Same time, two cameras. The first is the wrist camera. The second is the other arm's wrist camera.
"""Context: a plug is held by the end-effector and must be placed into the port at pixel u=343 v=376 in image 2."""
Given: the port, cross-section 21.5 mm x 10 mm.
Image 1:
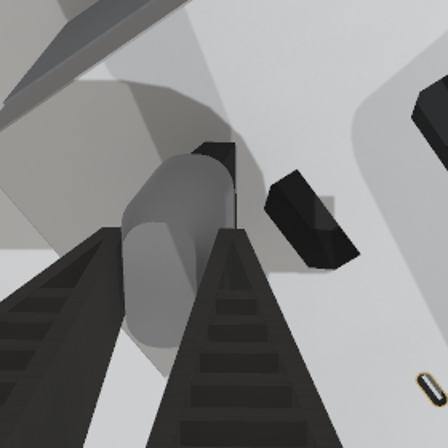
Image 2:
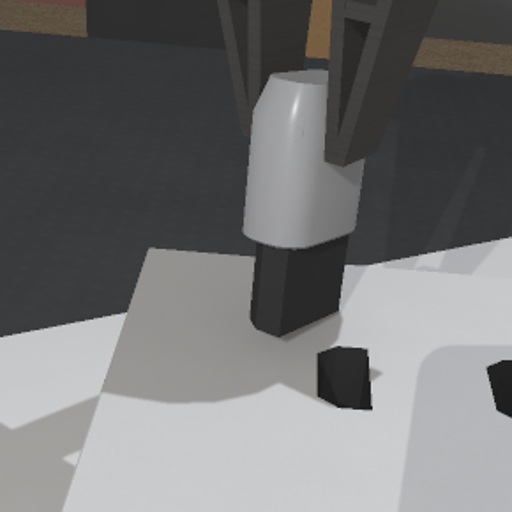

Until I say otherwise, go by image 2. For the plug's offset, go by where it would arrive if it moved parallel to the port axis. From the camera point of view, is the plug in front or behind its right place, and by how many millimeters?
Behind, 15.3 mm

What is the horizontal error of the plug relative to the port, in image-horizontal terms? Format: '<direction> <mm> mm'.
left 11.4 mm

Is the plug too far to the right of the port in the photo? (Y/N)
N

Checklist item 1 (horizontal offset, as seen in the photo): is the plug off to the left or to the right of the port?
Left

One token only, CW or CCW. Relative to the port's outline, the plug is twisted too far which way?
CW

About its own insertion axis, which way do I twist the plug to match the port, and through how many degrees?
Counterclockwise, through 34 degrees.

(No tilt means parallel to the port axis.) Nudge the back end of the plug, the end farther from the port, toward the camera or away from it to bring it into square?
Toward the camera
